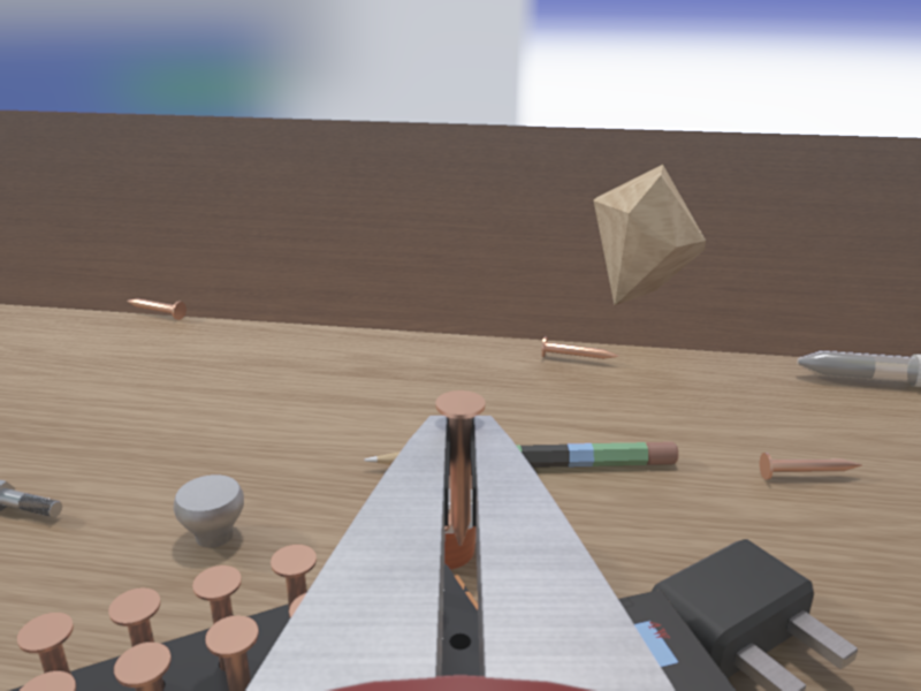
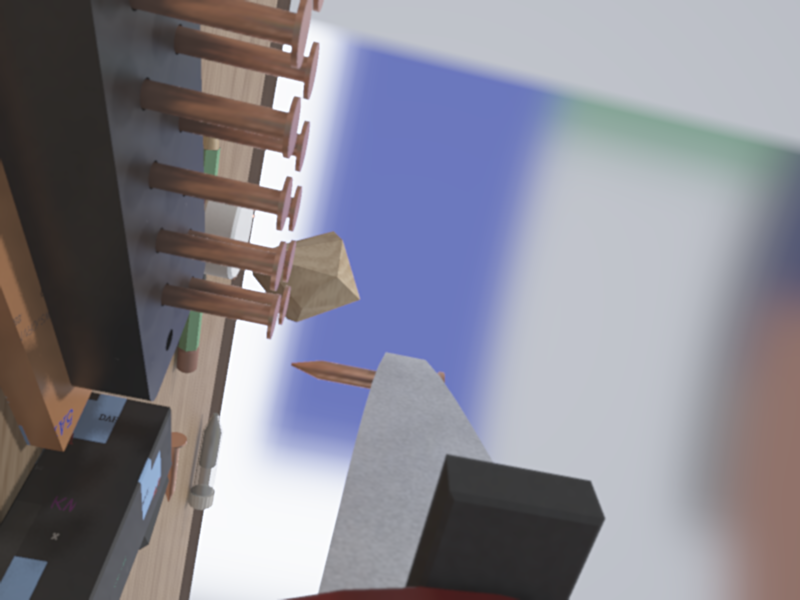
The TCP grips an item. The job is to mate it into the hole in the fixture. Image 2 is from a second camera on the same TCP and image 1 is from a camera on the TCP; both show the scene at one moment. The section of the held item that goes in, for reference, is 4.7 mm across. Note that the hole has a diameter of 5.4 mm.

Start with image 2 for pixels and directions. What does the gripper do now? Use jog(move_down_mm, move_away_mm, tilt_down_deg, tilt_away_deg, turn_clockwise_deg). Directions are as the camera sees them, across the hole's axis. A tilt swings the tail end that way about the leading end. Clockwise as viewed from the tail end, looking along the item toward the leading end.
jog(0.0, 0.0, 0, 0, 0)
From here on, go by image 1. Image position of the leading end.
[460, 545]
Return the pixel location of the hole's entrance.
[460, 641]
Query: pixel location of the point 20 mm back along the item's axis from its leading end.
[460, 470]
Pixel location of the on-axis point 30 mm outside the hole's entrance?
[460, 542]
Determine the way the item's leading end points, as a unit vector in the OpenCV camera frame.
[0.00, 0.91, 0.42]
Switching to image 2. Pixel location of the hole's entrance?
[169, 340]
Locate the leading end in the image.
[291, 364]
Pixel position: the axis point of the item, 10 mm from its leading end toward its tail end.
[332, 372]
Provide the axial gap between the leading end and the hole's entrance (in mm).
29.2
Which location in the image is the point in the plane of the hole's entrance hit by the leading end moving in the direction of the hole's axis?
[169, 339]
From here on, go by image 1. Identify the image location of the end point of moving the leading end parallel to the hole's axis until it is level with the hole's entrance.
[460, 641]
